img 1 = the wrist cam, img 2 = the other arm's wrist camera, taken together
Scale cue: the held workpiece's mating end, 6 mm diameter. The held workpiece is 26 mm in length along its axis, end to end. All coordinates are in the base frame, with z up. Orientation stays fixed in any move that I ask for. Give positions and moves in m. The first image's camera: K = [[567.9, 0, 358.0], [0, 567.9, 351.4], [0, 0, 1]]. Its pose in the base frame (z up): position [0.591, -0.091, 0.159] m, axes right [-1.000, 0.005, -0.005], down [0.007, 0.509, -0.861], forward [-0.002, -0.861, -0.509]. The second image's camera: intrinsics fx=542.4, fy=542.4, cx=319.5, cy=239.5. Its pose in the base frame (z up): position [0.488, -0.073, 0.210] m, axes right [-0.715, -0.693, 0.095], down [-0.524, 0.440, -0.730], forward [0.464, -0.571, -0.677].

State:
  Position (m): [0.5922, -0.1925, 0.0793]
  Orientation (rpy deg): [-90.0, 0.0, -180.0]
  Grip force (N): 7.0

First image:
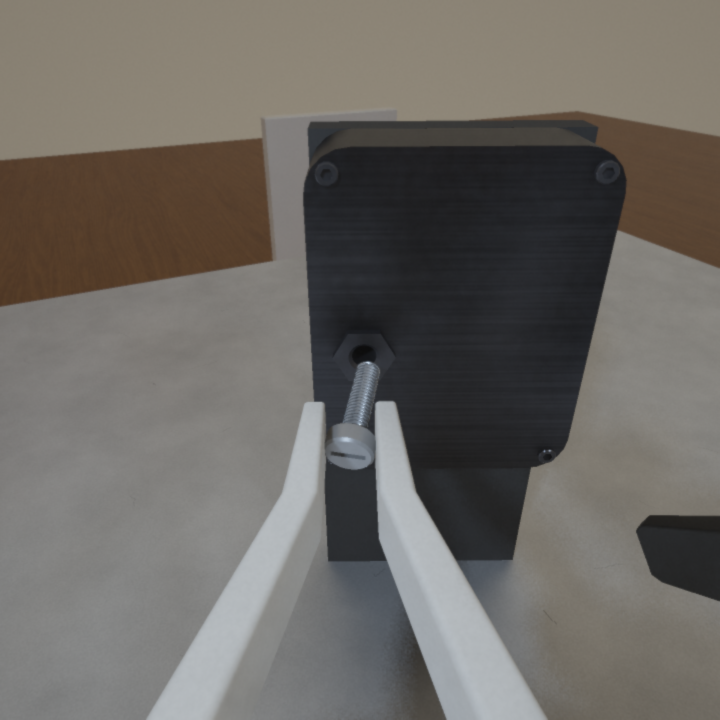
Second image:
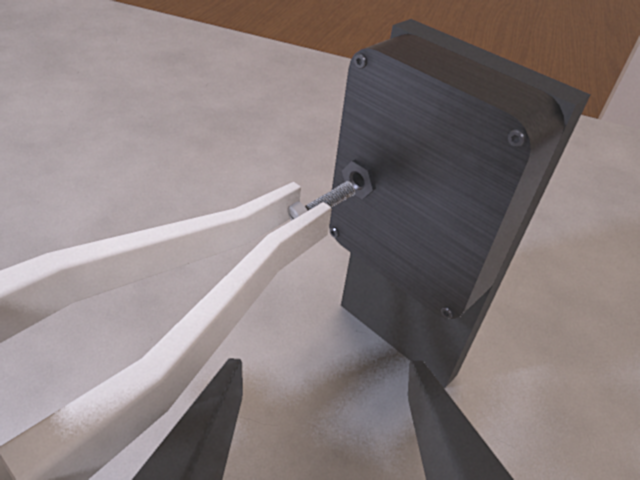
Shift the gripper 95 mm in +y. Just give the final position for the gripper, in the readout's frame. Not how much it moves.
[0.5922, -0.0975, 0.0793]
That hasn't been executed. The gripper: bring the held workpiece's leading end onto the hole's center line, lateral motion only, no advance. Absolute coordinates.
[0.5933, -0.1925, 0.0799]
